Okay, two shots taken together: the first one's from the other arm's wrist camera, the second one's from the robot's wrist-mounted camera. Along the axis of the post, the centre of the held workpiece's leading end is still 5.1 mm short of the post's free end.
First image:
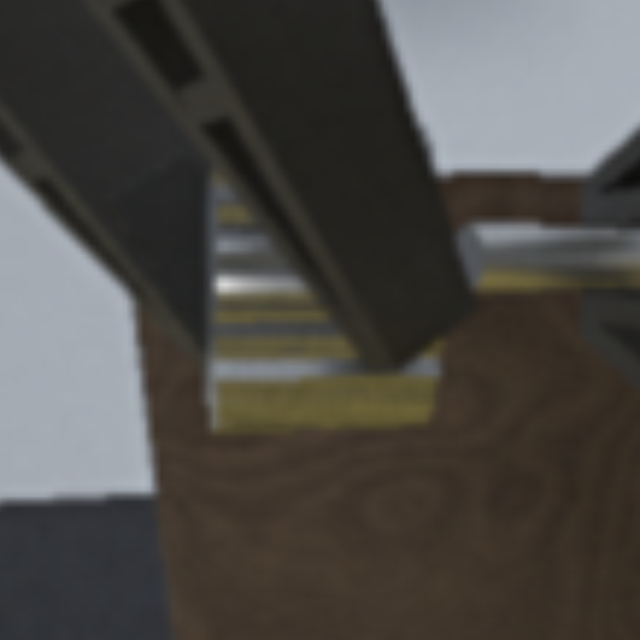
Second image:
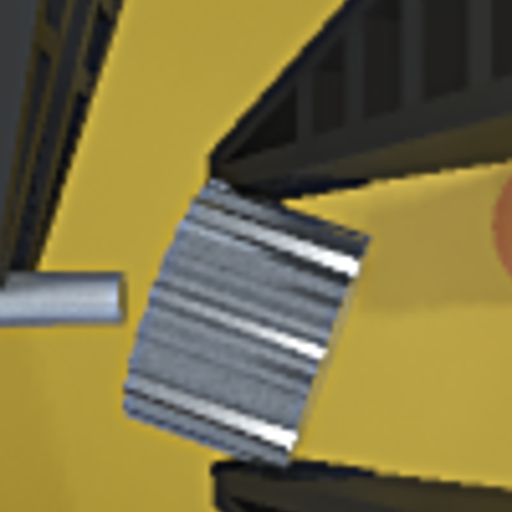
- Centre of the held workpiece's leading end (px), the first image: (419, 275)
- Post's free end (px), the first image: (467, 258)
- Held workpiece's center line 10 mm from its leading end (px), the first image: (309, 275)
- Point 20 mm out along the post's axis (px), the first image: (268, 258)
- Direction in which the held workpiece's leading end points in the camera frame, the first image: [0.95, 0.00, 0.30]
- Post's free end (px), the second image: (123, 297)
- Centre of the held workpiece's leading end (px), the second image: (171, 298)
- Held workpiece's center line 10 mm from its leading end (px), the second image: (256, 329)
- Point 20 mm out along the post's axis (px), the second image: (305, 295)
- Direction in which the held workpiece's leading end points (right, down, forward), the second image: [-0.94, -0.34, 0.06]
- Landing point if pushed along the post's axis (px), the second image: (125, 299)
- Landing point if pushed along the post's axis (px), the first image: (467, 274)

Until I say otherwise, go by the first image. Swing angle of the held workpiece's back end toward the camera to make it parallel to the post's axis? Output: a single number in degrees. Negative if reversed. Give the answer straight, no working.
21

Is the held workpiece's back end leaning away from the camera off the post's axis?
Yes

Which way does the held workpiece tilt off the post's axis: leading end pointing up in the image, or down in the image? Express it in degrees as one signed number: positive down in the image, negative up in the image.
0

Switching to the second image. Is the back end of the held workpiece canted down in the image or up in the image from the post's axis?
Down

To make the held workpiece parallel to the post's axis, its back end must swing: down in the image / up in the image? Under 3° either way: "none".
Up

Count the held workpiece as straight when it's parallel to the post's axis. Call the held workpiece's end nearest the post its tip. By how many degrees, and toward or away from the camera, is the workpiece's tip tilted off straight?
2 degrees, away from the camera.
